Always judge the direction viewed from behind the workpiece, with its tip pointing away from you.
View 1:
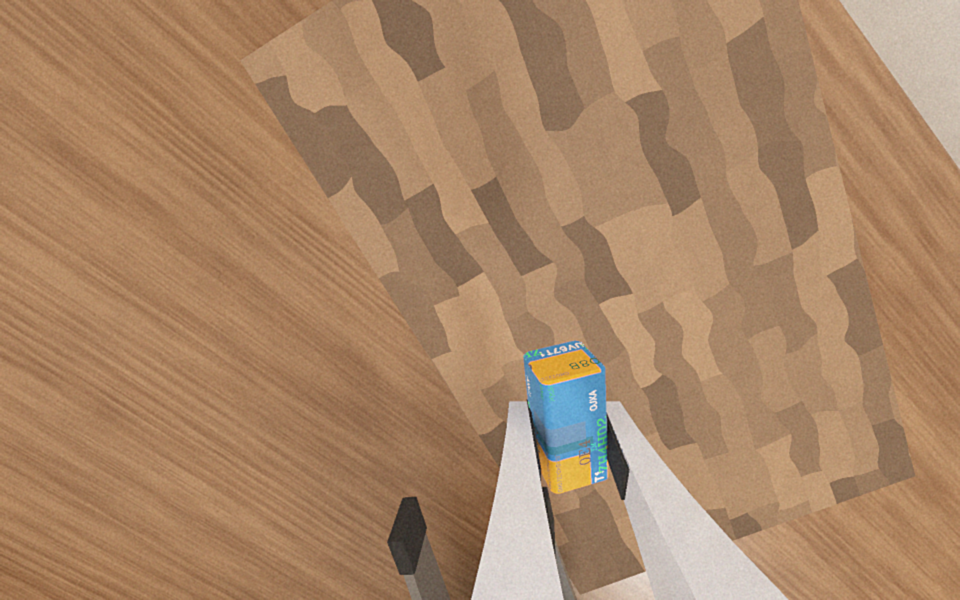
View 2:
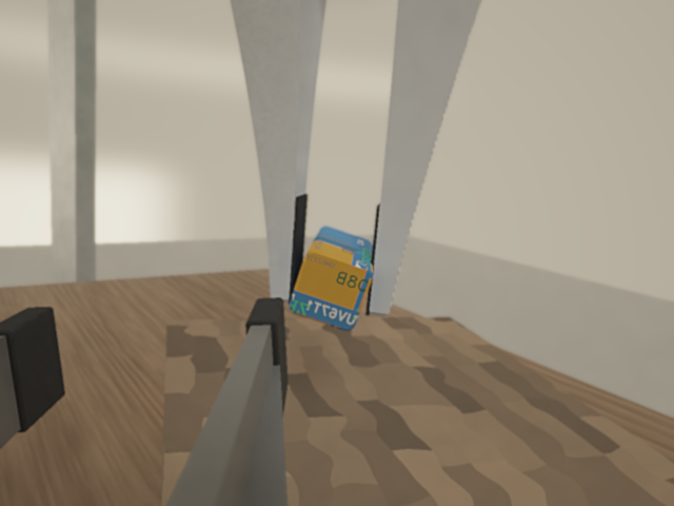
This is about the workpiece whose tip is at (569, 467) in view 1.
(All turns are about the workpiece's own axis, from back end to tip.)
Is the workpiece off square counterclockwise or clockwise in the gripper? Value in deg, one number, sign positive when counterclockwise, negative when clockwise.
+14
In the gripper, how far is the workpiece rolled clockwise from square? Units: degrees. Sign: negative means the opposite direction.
-14
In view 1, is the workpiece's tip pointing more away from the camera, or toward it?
away
